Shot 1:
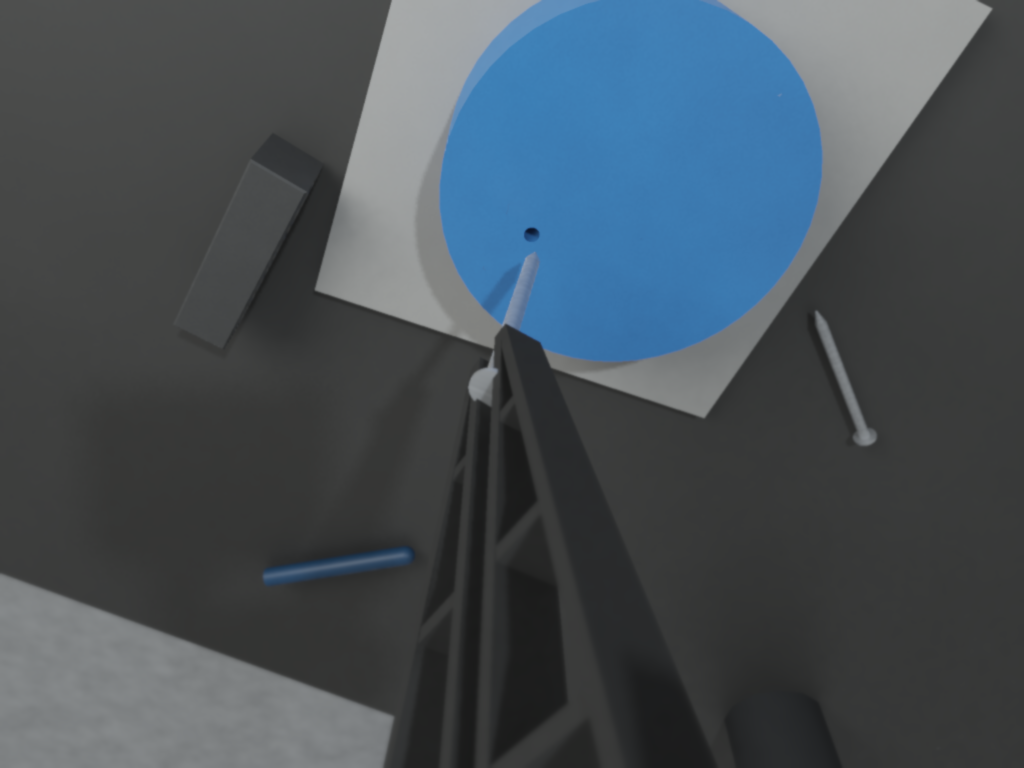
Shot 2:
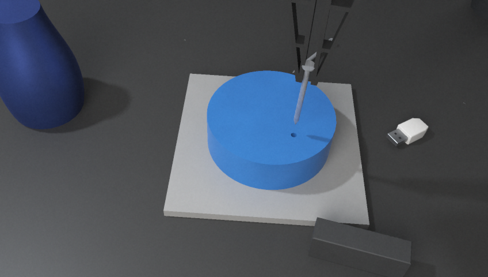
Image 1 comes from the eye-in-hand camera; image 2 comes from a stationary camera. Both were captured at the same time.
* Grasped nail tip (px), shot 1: [535, 252]
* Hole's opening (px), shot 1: [531, 234]
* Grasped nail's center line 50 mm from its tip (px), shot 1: [502, 352]
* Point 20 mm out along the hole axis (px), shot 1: [533, 269]
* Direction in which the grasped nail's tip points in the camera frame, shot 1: [0.16, -0.54, 0.83]
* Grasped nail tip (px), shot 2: [295, 124]
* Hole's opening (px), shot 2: [293, 135]
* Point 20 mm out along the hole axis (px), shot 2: [297, 115]
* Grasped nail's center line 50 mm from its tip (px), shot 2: [305, 79]
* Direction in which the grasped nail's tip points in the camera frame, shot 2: [-0.04, 0.52, 0.85]
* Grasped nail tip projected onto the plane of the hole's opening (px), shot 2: [293, 134]
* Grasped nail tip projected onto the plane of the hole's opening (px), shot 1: [534, 234]
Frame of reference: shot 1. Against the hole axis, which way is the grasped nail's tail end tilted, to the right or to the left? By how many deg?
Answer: Left, 9 degrees
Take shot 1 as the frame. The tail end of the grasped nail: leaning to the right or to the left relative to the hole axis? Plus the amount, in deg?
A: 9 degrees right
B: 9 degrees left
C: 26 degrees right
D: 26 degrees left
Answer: B
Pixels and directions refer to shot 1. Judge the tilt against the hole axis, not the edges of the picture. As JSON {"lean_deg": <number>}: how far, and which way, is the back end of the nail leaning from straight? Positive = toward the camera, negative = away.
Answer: {"lean_deg": 4}
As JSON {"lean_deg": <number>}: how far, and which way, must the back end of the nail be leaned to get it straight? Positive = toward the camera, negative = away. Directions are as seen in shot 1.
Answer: {"lean_deg": -4}
